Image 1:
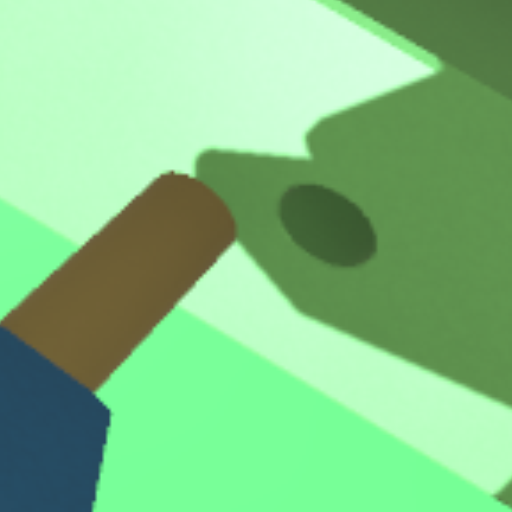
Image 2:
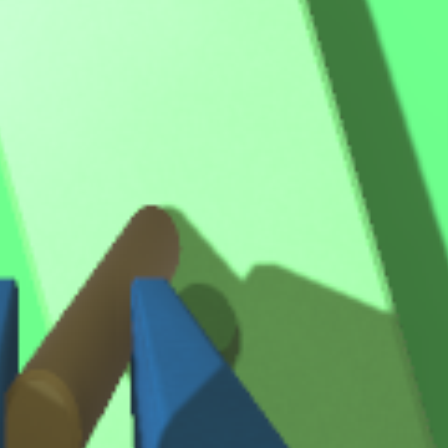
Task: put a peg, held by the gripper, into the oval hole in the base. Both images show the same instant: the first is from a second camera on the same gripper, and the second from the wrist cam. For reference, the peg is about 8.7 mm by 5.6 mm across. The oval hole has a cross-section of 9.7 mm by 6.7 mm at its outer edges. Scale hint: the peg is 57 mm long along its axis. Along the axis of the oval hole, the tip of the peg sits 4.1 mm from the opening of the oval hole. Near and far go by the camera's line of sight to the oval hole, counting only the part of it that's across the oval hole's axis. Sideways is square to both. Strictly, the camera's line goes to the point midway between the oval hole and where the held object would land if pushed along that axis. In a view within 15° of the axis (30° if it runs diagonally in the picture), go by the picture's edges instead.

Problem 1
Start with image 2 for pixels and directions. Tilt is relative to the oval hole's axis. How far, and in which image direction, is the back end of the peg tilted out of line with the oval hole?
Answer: 6° to the left
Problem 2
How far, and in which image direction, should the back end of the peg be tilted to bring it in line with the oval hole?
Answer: 6° to the right
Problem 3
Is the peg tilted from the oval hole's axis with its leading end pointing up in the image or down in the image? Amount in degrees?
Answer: Up, 6°
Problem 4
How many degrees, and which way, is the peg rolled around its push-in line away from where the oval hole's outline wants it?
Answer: 16° clockwise.
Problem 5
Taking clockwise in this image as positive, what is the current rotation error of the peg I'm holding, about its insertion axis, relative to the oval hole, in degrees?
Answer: +16°
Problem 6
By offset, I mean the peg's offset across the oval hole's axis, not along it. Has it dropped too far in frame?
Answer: No
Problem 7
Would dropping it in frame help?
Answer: Yes
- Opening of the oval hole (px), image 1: (325, 226)
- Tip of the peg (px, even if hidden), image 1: (198, 207)
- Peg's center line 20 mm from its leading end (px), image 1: (84, 321)
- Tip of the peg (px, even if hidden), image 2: (152, 247)
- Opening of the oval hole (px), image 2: (205, 331)
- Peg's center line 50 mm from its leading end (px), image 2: (58, 402)
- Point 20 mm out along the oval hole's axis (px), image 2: (206, 367)
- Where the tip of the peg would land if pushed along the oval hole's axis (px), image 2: (153, 242)
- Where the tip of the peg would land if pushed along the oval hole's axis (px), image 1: (219, 193)
